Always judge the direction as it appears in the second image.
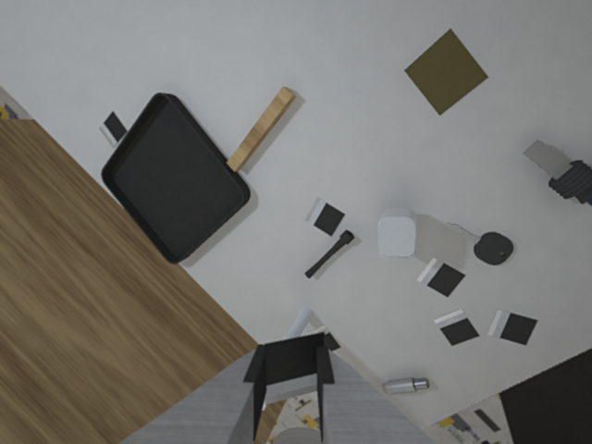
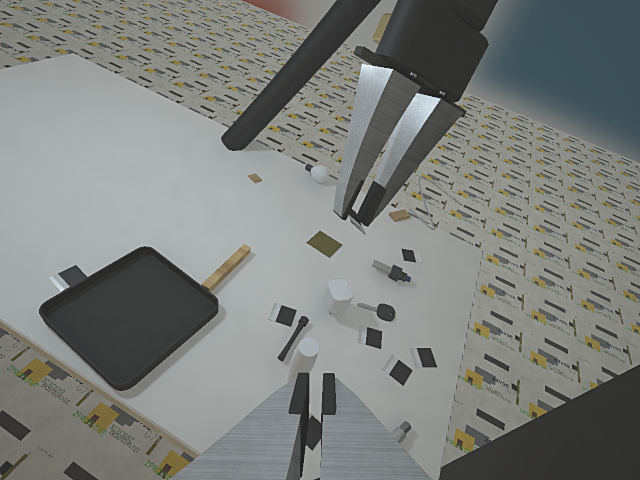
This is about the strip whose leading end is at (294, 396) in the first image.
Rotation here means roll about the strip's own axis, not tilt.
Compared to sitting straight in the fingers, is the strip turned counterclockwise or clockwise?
clockwise
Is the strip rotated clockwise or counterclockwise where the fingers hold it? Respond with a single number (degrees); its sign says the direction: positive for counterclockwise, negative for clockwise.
-21
